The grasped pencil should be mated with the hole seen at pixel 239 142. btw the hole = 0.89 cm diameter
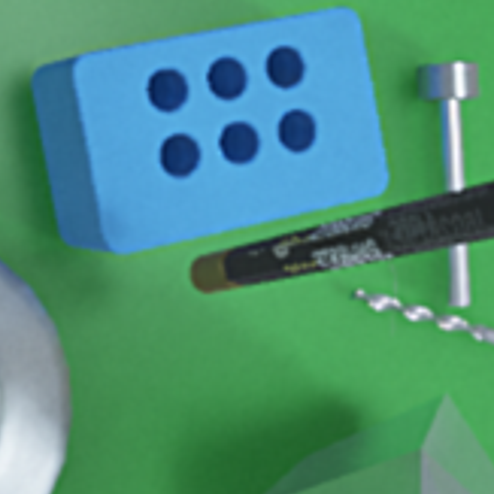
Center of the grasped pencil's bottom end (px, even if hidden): (204, 274)
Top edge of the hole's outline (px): (240, 120)
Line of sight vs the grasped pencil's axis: 27 degrees
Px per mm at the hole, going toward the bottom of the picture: 5.0
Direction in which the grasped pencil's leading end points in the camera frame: [-0.35, 0.20, 0.92]
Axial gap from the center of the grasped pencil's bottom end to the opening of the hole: 9.3 mm
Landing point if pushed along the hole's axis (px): (185, 271)
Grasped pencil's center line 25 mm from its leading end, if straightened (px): (263, 284)

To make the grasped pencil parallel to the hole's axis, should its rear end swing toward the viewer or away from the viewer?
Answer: Toward

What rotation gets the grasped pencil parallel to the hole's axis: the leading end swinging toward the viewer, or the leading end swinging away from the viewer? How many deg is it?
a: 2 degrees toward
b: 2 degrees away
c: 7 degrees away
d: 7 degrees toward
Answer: b

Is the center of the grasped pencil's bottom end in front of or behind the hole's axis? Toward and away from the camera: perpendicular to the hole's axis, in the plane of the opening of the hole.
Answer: In front

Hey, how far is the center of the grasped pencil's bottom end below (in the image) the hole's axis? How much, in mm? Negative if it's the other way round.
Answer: 26.0

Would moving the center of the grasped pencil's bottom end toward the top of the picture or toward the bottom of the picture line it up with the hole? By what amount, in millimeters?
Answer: 26.0 mm up

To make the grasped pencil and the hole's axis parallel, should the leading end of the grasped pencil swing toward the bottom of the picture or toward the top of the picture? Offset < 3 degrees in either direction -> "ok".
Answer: Up

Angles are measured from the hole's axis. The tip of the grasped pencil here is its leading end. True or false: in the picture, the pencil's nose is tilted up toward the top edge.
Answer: False
